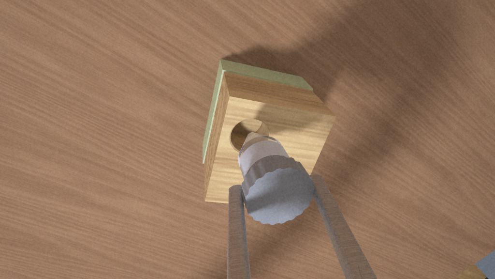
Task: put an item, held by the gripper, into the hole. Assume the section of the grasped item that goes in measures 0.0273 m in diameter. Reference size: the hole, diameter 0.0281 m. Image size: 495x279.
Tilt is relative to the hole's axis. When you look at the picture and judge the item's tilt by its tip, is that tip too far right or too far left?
The tip is too far left.
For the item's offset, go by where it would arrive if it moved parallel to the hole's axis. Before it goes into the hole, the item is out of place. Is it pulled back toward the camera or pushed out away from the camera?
Pulled back
